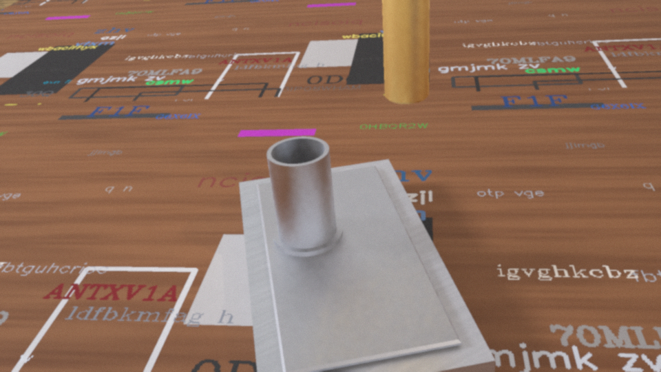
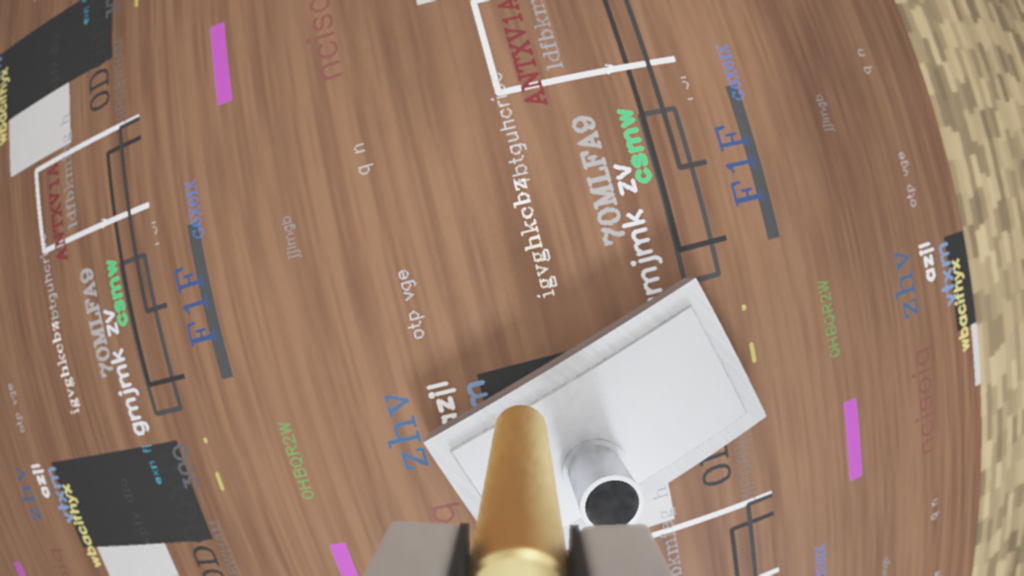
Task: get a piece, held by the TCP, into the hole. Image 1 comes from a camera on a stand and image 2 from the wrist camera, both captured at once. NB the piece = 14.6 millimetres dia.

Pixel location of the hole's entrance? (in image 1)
x=297, y=150
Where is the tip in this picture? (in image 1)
x=406, y=96
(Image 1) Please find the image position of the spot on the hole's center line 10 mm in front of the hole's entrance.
x=294, y=122
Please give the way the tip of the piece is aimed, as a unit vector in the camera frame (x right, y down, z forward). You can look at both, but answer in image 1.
[0.07, 0.87, 0.48]
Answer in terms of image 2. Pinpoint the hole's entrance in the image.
x=612, y=505
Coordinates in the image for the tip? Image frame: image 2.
x=520, y=429
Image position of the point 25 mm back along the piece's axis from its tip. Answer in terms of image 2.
x=520, y=458
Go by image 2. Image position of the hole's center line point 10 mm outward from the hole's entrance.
x=618, y=518
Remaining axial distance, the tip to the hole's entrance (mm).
8.7 mm
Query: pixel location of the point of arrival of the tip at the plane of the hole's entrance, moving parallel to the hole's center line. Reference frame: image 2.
x=519, y=421
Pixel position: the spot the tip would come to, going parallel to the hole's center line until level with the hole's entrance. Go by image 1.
x=407, y=120
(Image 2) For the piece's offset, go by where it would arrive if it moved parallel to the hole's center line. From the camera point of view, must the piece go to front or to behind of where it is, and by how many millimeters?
To behind, 36.3 mm
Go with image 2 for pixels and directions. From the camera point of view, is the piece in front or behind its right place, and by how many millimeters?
In front, 36.3 mm
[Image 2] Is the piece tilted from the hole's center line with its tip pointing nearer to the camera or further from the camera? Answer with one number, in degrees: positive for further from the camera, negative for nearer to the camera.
1
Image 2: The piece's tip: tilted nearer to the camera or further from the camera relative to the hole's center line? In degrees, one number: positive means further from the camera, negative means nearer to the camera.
1
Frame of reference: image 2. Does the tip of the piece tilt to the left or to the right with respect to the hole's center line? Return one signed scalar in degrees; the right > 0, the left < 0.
2
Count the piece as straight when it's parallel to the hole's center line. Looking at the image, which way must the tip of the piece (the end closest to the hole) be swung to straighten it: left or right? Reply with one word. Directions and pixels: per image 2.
left
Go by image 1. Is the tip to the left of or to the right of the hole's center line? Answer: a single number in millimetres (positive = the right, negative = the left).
36.9
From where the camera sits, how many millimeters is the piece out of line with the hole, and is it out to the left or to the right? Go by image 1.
36.9 mm, to the right
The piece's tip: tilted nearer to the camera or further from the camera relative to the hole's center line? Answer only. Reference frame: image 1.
nearer
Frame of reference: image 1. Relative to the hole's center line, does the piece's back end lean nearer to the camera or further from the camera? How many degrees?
further, 2°
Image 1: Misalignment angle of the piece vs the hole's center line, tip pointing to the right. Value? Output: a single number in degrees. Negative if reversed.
-1
